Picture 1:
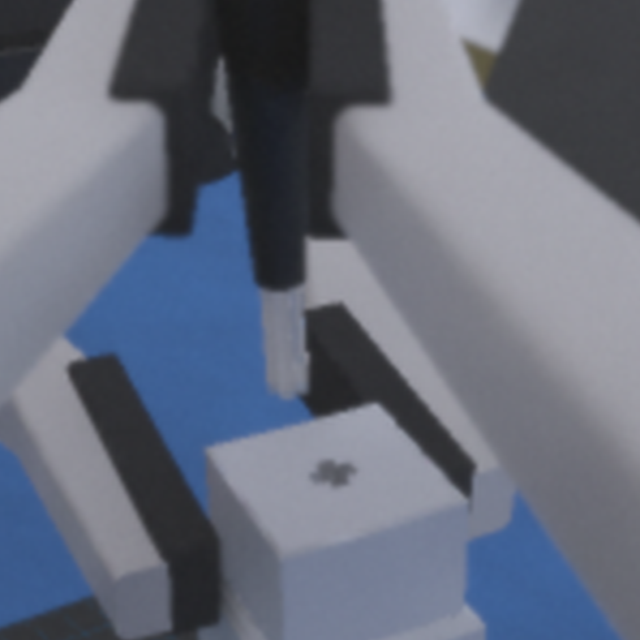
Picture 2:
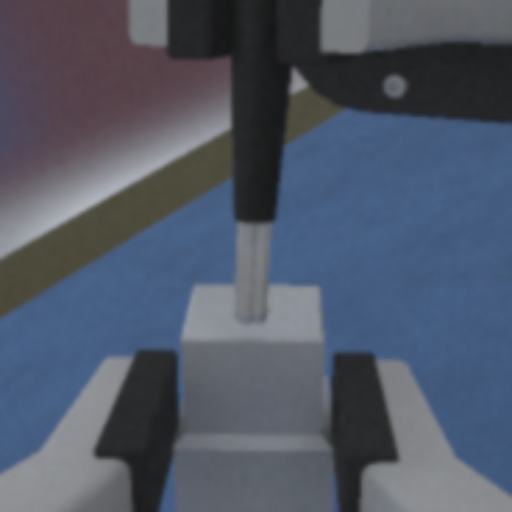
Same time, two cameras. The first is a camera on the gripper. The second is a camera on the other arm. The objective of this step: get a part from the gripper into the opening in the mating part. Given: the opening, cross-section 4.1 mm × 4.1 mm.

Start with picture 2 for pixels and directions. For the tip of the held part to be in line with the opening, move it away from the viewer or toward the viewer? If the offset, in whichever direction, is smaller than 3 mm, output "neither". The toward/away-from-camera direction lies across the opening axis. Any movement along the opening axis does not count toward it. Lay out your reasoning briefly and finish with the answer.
Picture 2: tip at (250, 319), opening at (255, 309)
Picture 1: tip at (288, 388), opening at (333, 473)
Let g be the gap along the axis, d the offset away from picture 2's camera, and s the offset to the right in picture 2
s ≈ -0.6 mm
In picture 2 it looks -1.2 mm out along the axis: 0.92 g + 0.4 d = -1.2
In picture 1 it looks 8.0 mm out along the axis: 0.79 g - 0.54 d - 0.27 s = 8.0
Solving: g = 3.1 mm, d = -10.0 mm
Answer: away
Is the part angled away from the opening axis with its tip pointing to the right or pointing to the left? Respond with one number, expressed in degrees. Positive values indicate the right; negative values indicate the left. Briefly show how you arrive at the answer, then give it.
Tip at (250, 319)
30 mm back along its center line: (262, 65)
If it were straight, that would be at (249, 65)
The difference has a component of 12.3 px to the right
At about 9.17 px/mm, that's 12.3 / 9.17 = 1.3 mm
Its back end leans asin(1.3 / 30) = 2° that way, so its tip points to the left
Answer: -2
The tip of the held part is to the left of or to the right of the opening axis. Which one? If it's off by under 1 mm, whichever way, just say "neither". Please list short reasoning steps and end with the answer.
Tip at (250, 319), opening at (255, 309)
Gap along the axis ≈ 3.1 mm
Pushed straight in, it lands at (250, 343)
Its miss has a component of 4.7 px to the left
Scale that way ≈ 8.07 px/mm
Offset = 4.7 / 8.07 = 0.6 mm
Answer: neither
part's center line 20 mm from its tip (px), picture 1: (275, 203)
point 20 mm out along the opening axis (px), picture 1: (330, 281)
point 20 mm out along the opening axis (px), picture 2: (254, 159)
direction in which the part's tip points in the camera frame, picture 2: [-0.06, 0.96, 0.27]
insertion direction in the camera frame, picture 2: [-0.01, 0.95, 0.30]
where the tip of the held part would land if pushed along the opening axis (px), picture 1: (289, 415)
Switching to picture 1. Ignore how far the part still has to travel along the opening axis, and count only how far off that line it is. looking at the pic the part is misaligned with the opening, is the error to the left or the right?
to the left
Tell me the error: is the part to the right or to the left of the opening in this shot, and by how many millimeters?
To the left, 3.8 millimeters
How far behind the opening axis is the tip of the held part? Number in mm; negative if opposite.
9.2
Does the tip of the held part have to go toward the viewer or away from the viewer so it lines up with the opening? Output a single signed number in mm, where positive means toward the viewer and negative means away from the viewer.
9.2
